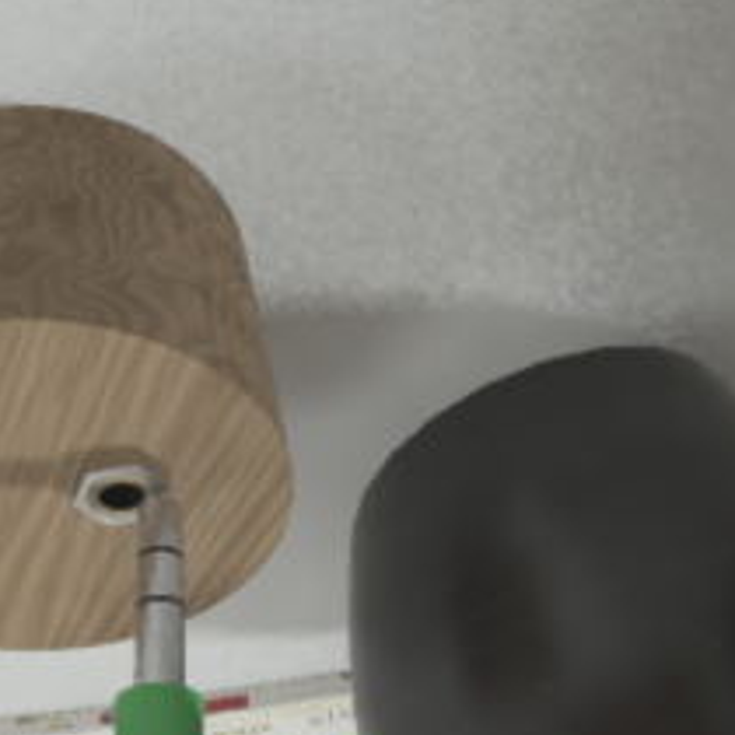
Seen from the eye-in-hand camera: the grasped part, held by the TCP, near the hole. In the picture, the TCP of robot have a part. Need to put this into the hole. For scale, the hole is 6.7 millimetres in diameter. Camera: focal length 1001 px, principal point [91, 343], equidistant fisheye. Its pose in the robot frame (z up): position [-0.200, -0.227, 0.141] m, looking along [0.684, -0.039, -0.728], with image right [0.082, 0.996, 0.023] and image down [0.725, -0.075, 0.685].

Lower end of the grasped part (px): [160, 504]
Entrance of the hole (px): [121, 496]
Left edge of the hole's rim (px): [97, 498]
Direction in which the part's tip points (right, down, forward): [0.04, -0.71, 0.71]
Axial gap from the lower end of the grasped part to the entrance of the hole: 1.2 mm
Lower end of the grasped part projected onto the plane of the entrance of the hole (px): [159, 497]
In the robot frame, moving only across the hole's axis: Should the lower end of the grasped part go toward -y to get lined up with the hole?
Yes
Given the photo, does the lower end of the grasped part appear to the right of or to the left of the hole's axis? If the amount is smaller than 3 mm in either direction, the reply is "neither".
Right
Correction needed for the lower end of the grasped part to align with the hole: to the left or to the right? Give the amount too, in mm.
5.2 mm left
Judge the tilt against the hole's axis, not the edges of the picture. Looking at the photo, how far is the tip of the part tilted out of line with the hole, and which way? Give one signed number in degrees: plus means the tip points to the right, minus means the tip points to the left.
4°
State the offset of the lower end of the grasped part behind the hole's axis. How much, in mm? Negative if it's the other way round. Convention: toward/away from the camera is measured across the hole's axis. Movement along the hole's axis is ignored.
0.7
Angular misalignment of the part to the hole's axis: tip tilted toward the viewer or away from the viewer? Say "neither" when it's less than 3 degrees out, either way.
neither
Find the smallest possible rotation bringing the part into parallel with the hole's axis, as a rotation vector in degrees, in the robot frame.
[-4, -2, 0]
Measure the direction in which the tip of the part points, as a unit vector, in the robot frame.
[-0.03, 0.07, -1.00]
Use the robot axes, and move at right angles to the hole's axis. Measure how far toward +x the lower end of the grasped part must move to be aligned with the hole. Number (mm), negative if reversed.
-0.7
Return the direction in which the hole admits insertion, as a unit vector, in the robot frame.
[0.00, 0.00, -1.00]
